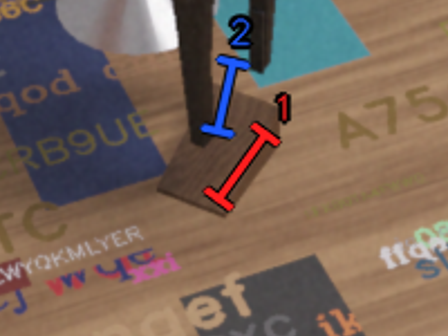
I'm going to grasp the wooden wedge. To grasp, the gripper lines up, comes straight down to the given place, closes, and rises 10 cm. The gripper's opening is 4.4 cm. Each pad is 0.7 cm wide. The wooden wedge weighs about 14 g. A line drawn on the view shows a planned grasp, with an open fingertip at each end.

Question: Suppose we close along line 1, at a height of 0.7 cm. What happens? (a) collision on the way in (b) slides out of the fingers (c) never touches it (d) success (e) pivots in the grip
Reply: a
